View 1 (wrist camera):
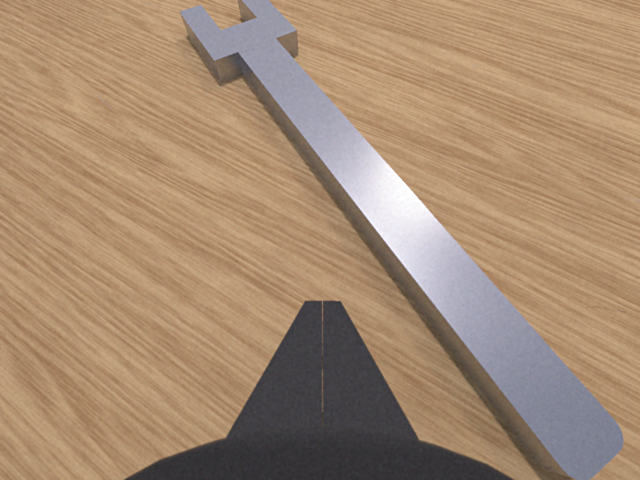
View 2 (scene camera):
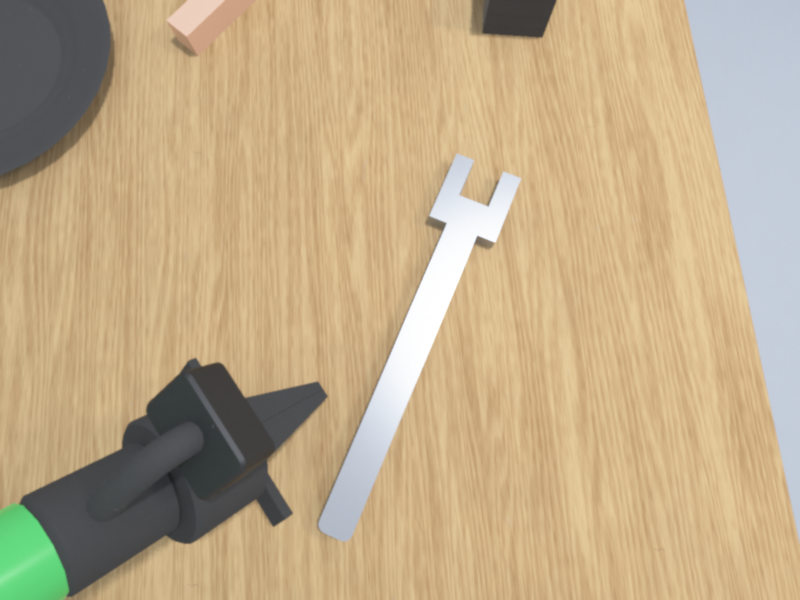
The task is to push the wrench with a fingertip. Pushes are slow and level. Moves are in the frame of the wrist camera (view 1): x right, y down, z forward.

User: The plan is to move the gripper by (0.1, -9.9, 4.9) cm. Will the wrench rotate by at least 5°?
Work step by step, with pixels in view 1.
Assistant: The push goes from (322, 314) to (324, 99).
In view 1, it goes mostly up.
The center of mass is at (325, 138).
The push's line passes through the center of mass.
Pushing up, through the center of mass, slides it with almost no turn.
Answer: No.

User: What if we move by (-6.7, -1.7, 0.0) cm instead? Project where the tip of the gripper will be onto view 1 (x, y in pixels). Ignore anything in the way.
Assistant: (135, 268)

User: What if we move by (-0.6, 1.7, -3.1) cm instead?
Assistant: (300, 405)

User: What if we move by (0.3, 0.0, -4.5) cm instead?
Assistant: (340, 360)
